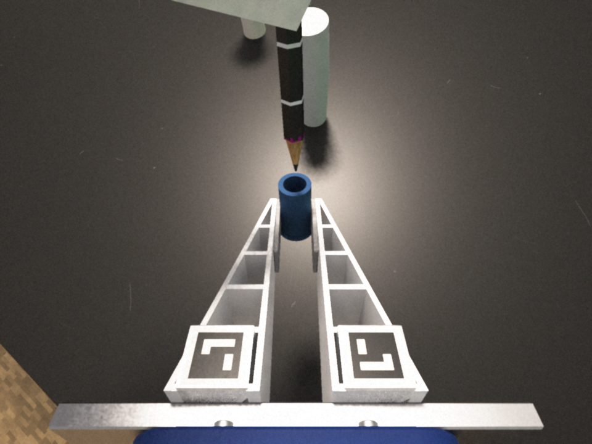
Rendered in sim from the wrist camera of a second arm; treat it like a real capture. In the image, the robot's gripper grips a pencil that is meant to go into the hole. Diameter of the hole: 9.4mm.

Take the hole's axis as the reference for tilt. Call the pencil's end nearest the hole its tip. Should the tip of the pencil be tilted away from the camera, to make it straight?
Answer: Yes

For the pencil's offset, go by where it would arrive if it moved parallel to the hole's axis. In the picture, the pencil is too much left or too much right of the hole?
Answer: Too much right

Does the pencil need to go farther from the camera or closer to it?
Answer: Farther from the camera, by 2.3 mm.
